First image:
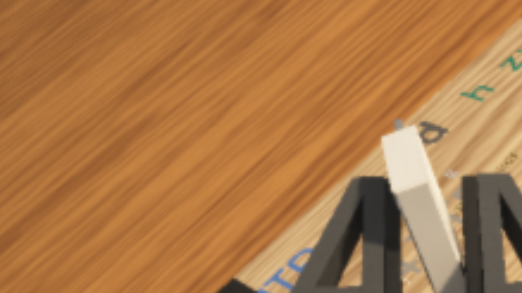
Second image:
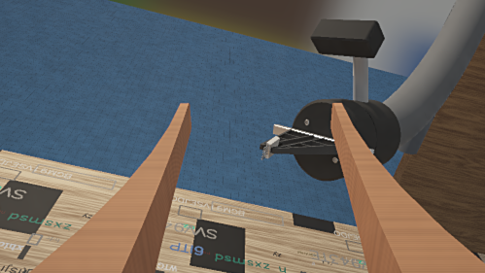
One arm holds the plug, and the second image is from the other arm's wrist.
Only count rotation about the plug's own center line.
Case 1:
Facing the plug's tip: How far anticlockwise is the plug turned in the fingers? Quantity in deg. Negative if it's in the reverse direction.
-18

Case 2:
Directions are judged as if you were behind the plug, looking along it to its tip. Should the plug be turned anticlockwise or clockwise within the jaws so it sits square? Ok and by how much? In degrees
clockwise, 18°

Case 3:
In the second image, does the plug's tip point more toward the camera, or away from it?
toward
